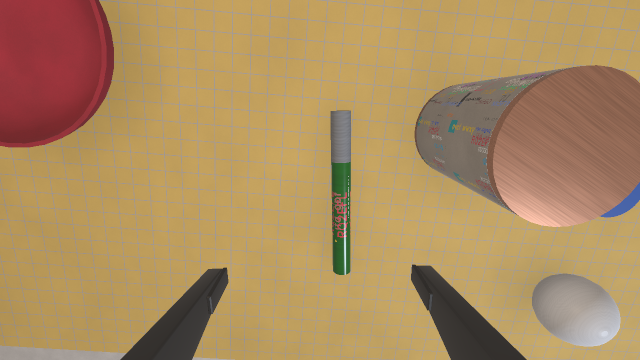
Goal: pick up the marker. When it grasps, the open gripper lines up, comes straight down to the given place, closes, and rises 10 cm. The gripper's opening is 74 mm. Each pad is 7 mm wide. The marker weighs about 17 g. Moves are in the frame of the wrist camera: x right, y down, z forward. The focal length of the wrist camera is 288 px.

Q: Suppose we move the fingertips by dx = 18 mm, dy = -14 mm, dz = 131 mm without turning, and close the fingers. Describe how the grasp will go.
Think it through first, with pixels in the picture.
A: Open fingertips: [298, 208] and [384, 206]
Their height above the table: 6 mm
Way in: clear.
The fingers overlap it by 10 mm from their tips.
Width at the pads: 15 mm
Once gripped, the pads press on it head-on.
Weight: about 17 g
Center of mass: [341, 195], 11 mm horizontally from the middle of where it's gripped
The pads can hold that.
Answer: It's held firmly, and lifts cleanly.

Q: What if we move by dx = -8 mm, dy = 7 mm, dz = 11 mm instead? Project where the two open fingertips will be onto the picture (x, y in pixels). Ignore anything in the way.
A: [218, 281] and [385, 279]

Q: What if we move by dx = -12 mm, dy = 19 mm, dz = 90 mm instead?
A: [250, 259] and [354, 258]
